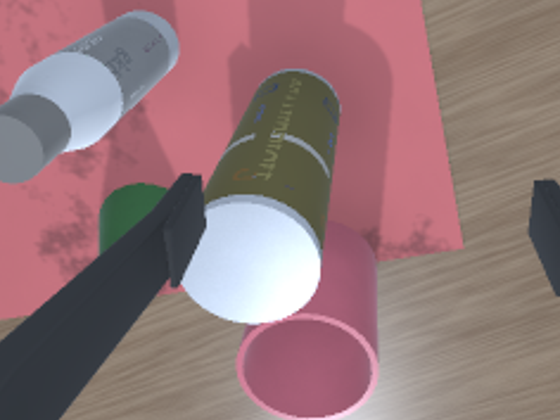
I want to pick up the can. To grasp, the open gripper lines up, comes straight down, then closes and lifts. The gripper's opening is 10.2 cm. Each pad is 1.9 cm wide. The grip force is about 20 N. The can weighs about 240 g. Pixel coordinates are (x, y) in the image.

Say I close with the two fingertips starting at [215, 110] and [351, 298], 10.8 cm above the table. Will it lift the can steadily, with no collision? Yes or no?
Yes
